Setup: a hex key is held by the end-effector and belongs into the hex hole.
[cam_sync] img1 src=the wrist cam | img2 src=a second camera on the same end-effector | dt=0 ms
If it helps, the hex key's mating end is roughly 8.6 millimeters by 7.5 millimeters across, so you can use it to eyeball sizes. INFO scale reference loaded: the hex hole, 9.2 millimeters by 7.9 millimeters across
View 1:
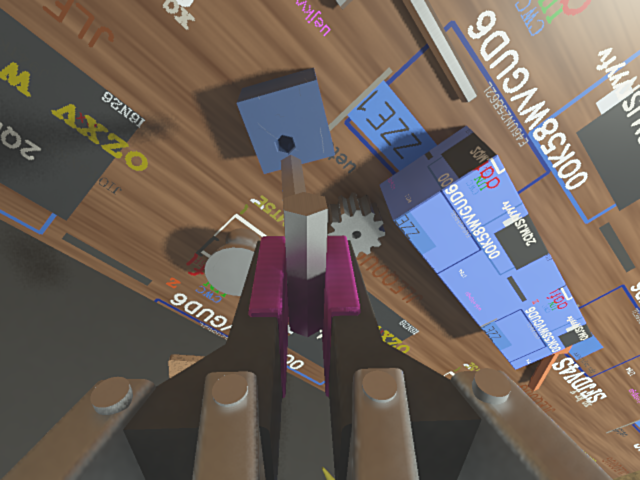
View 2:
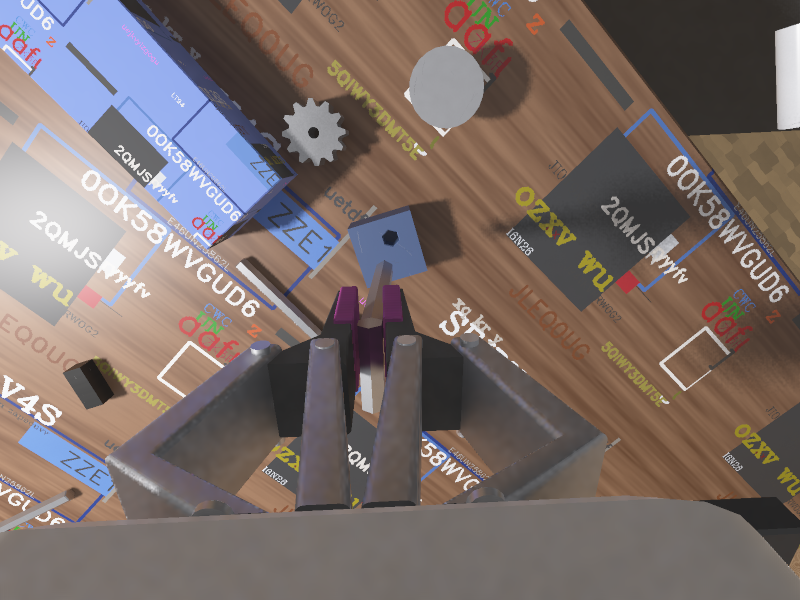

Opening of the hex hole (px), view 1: [284, 144]
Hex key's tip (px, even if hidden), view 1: [290, 164]
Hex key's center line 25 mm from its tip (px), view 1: [294, 197]
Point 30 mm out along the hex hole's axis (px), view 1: [283, 174]
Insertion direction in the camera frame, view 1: [-0.06, -0.60, 0.80]
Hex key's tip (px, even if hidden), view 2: [384, 268]
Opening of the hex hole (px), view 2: [390, 238]
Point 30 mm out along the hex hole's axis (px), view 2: [390, 250]
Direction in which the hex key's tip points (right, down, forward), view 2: [0.03, -0.35, 0.94]
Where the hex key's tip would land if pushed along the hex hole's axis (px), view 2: [385, 251]
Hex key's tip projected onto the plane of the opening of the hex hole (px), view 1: [291, 129]

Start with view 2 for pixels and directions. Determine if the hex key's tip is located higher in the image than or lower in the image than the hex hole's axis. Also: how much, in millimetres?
Lower, 7.4 mm

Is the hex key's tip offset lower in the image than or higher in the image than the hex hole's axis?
Lower

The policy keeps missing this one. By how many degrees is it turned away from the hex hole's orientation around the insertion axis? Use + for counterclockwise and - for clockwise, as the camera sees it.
-15°

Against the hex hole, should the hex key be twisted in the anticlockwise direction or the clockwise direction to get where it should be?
anticlockwise

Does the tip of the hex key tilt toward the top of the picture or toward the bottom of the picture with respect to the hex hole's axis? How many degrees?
Up, 1 deg

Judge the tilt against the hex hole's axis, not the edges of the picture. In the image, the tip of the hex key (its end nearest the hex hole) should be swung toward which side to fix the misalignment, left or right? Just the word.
left

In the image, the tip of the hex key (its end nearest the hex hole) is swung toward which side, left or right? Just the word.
right
